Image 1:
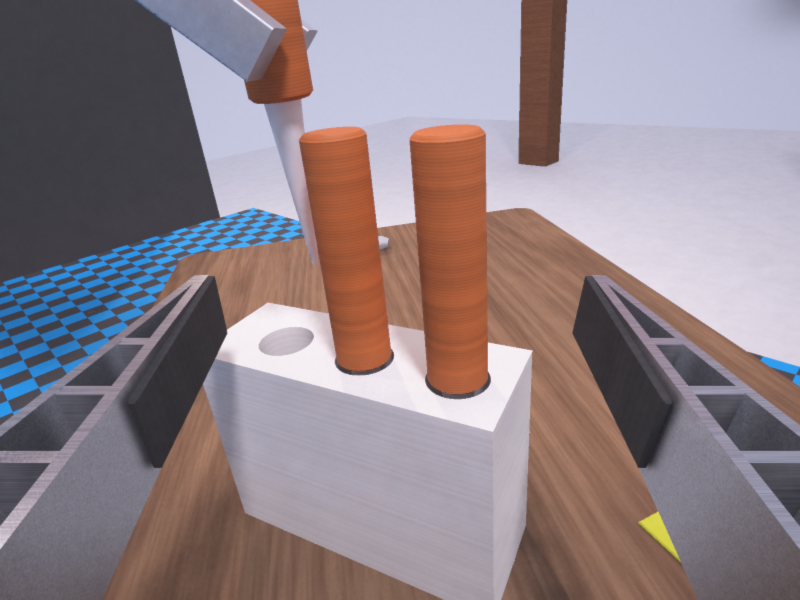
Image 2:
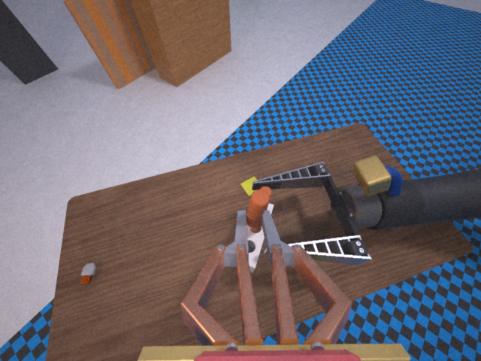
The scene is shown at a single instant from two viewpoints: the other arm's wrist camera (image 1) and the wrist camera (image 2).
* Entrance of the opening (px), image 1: [286, 340]
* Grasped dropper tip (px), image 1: [315, 263]
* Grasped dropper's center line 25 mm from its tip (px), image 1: [297, 174]
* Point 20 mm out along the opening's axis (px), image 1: [272, 280]
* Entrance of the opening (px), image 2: [249, 246]
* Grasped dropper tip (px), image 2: [248, 231]
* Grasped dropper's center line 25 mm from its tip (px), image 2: [250, 226]
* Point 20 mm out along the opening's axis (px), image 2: [250, 242]
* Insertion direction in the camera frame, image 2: [0.01, 0.50, 0.86]
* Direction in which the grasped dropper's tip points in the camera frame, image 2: [-0.05, 0.50, 0.86]
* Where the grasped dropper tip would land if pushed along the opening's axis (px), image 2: [248, 236]
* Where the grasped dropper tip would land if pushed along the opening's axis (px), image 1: [328, 337]
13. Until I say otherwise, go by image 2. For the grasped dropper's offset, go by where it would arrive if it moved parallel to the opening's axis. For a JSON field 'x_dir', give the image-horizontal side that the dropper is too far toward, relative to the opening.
left
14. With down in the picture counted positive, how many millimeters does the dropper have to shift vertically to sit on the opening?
12.7 mm
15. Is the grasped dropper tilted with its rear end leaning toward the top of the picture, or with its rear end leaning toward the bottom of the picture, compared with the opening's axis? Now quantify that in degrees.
Down, 0.1°
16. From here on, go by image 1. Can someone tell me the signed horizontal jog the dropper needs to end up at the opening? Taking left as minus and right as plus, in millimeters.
-12.4 mm
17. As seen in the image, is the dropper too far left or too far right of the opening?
Too far right
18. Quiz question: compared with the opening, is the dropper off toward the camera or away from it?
Toward it
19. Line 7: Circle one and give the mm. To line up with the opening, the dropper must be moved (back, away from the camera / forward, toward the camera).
Back, away from the camera, 3.3 mm
